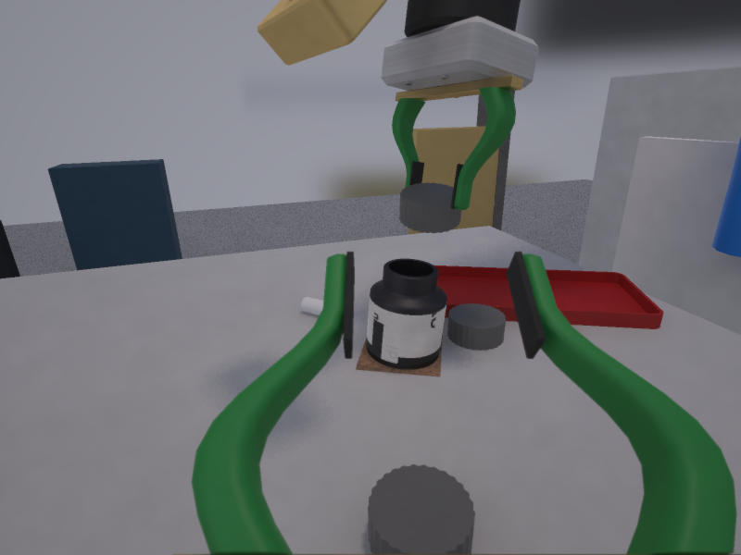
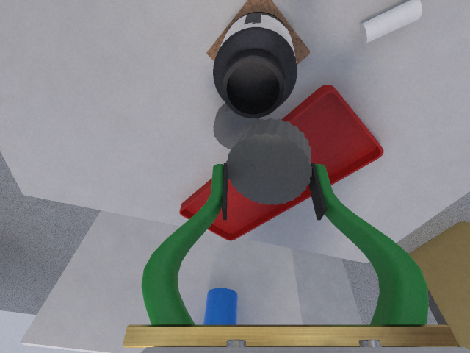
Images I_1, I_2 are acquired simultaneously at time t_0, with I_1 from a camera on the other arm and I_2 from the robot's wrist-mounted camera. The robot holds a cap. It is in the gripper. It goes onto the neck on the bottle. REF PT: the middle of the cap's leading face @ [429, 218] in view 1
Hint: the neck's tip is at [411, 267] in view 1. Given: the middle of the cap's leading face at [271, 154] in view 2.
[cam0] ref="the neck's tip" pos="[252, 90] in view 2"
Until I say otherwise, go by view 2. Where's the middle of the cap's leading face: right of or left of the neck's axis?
Right

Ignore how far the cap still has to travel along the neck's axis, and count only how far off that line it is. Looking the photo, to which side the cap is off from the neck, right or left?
Right

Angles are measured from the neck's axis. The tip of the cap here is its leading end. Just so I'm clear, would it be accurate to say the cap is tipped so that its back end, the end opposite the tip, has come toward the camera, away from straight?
Yes

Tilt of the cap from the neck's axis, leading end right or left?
Right

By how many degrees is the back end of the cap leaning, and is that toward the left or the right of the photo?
8°, toward the left.

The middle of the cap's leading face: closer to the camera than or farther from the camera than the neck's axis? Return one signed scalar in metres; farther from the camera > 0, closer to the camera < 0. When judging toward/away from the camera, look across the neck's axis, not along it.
0.0233

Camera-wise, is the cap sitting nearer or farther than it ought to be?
farther

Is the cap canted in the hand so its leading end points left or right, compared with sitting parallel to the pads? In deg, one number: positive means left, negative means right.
-14

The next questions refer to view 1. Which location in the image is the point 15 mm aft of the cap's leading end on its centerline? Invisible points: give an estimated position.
[431, 198]

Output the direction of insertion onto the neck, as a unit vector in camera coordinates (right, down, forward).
[-0.06, 0.92, 0.38]

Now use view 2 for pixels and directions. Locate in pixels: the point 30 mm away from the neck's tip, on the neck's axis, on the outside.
[249, 119]

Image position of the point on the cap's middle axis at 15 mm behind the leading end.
[267, 169]

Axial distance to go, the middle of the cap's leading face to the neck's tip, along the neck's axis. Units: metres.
0.0283 m

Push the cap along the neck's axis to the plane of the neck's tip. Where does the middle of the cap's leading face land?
[270, 126]

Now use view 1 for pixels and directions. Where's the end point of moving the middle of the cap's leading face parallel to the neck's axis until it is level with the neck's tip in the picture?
[425, 257]

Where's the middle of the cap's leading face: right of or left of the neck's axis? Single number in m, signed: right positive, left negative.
0.0087

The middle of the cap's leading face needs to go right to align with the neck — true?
No
